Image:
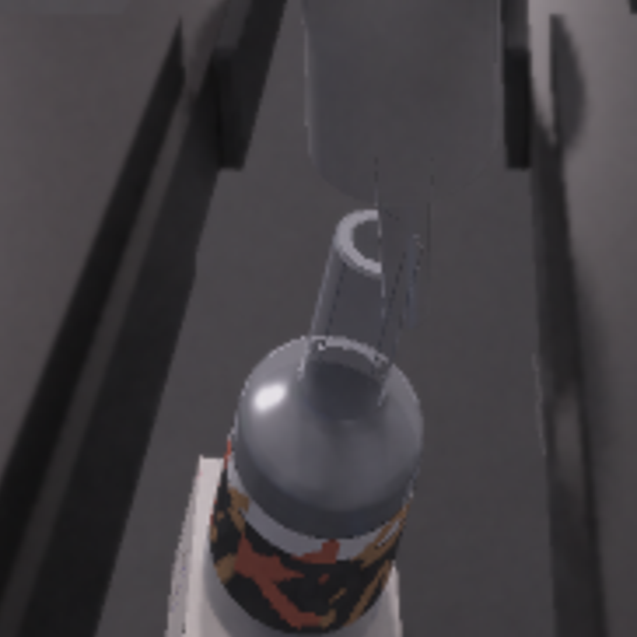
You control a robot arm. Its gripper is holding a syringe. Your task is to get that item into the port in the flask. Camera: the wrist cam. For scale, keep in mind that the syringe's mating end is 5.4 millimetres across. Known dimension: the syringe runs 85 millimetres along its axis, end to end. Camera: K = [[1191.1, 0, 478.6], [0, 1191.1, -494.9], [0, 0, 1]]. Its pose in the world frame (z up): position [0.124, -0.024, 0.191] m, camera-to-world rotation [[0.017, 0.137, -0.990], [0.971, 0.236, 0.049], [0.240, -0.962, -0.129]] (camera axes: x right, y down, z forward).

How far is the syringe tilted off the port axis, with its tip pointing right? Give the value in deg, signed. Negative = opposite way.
13.2

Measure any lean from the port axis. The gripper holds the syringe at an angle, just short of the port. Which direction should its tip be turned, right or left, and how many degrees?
Left, 13.2 degrees

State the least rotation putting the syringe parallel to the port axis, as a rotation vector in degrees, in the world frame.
[-14, -4, 0]

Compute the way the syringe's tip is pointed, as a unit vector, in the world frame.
[-0.07, 0.24, -0.97]

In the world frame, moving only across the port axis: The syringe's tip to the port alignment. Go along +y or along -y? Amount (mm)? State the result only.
2.2 mm -y

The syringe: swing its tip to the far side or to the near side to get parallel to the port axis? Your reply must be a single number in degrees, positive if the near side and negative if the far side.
6.1

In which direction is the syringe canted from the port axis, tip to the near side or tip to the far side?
far side

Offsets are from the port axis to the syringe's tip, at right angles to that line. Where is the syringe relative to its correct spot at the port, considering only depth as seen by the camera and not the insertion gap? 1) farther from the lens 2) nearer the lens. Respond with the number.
2

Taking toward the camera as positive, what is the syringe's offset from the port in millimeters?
15.2 mm
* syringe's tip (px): [406, 310]
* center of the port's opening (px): [379, 240]
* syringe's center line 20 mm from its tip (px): [403, 125]
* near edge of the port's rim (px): [373, 261]
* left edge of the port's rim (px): [351, 231]
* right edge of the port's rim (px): [406, 249]
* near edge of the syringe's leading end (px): [401, 330]
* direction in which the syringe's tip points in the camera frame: [0.00, 0.98, 0.21]
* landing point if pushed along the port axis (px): [390, 368]
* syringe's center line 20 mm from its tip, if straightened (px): [456, 120]
